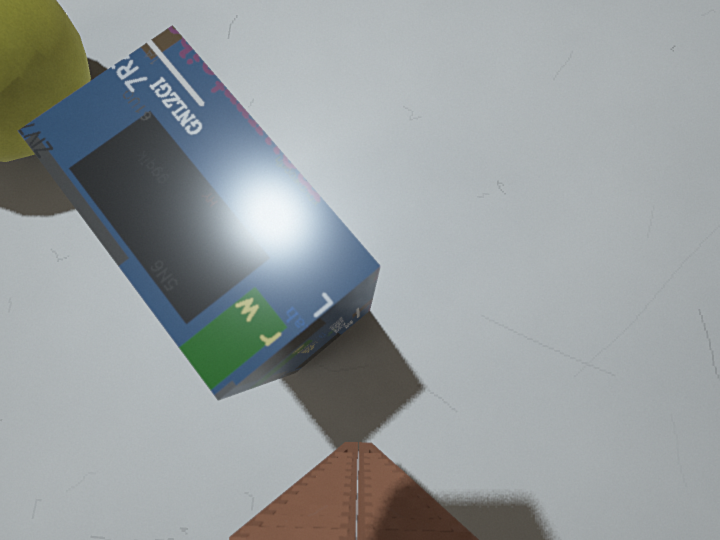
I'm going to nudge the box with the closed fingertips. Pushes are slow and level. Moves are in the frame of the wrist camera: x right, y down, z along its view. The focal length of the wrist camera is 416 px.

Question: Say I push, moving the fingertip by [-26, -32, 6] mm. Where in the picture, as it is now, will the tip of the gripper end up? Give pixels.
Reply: [262, 329]

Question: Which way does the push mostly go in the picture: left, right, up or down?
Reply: up

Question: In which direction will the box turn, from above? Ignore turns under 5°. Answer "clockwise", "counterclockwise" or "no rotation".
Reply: clockwise
